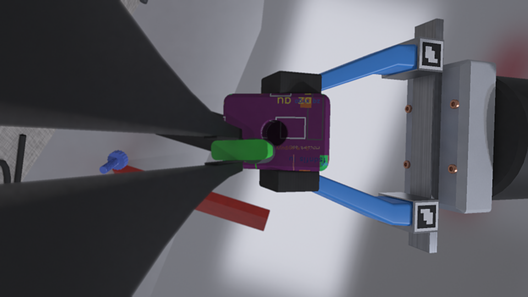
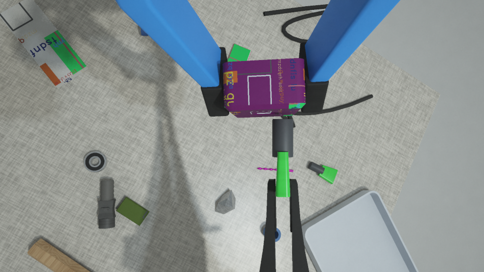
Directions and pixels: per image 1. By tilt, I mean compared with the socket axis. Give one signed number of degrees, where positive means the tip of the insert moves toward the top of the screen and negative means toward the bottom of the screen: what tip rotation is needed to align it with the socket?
2.1

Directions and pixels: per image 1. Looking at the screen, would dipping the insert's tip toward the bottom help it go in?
No

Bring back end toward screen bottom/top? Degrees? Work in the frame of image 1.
Toward screen bottom, 2.1°

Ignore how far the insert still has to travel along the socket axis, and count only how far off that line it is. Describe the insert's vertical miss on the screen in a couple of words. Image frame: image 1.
Too far down

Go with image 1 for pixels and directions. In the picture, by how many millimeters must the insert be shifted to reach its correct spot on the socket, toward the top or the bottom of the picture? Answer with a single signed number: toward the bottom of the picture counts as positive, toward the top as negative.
-8.3 mm

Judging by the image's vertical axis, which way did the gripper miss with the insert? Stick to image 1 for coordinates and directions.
Down

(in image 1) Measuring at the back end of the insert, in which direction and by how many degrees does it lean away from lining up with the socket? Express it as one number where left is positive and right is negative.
+3.3°

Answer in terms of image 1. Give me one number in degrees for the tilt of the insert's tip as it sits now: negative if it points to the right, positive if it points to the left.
-3.3°

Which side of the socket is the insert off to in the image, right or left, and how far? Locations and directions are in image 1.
Left, 4.2 mm

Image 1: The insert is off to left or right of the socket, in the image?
Left
